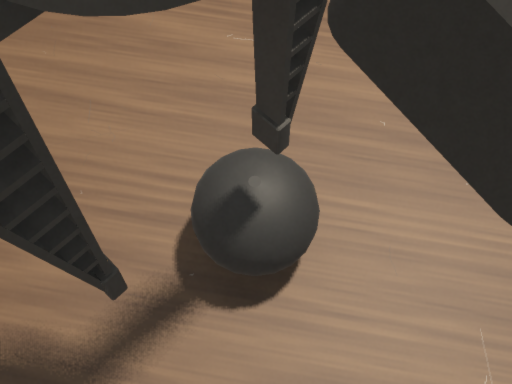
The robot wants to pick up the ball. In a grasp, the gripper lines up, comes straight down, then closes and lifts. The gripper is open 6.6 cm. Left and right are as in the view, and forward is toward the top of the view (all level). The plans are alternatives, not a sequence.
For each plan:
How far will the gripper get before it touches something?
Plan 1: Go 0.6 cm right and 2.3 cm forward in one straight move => All the way
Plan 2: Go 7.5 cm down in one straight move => About 3.1 cm
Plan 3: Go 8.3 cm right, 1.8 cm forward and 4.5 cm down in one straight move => All the way
